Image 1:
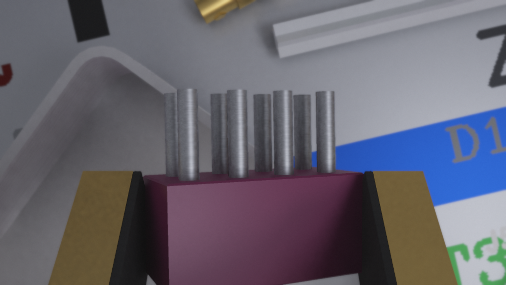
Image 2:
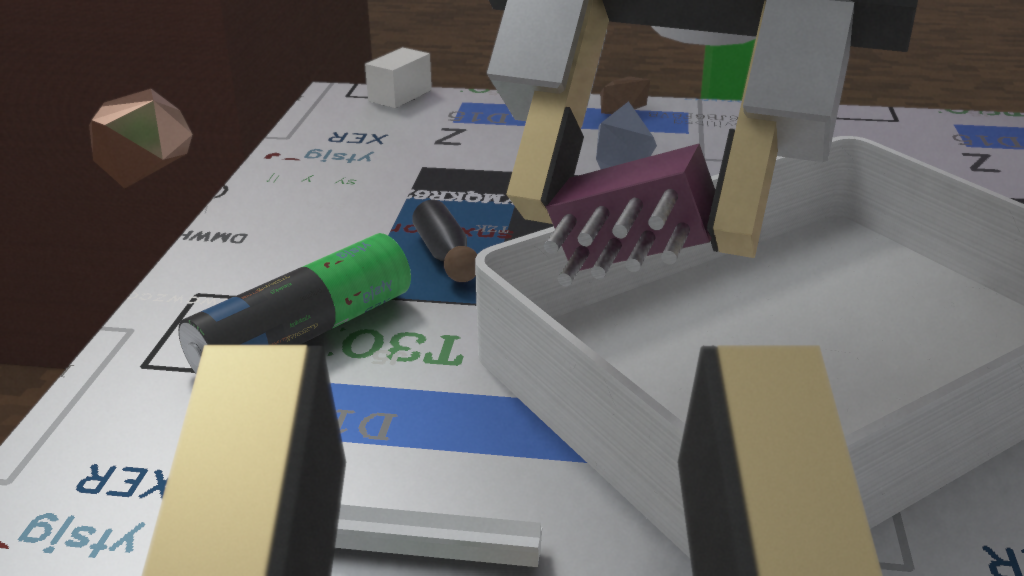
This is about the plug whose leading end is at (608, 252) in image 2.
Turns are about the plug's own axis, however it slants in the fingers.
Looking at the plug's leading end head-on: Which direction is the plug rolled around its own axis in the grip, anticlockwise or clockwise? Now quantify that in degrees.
23° anticlockwise
